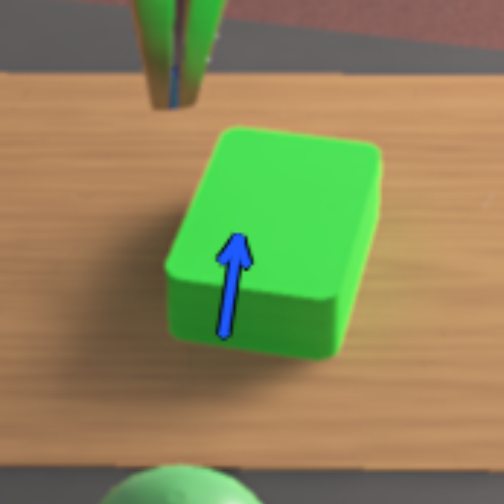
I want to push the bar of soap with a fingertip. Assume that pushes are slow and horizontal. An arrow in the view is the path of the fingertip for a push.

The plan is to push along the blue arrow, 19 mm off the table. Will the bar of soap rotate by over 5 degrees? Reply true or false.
true
